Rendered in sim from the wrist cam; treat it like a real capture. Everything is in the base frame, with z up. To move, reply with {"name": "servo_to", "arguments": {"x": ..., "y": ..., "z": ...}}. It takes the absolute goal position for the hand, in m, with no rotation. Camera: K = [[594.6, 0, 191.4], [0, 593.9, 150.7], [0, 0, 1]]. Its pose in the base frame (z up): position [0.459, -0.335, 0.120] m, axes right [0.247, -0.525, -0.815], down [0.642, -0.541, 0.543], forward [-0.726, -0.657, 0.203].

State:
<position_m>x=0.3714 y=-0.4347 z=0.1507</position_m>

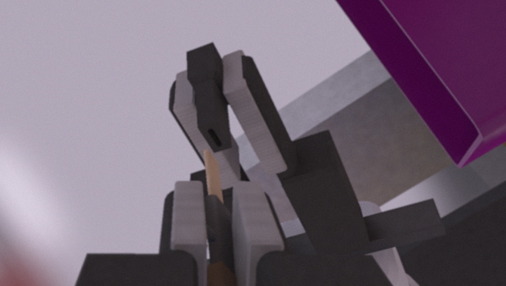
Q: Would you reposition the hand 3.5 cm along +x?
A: {"name": "servo_to", "arguments": {"x": 0.4064, "y": -0.4347, "z": 0.1507}}
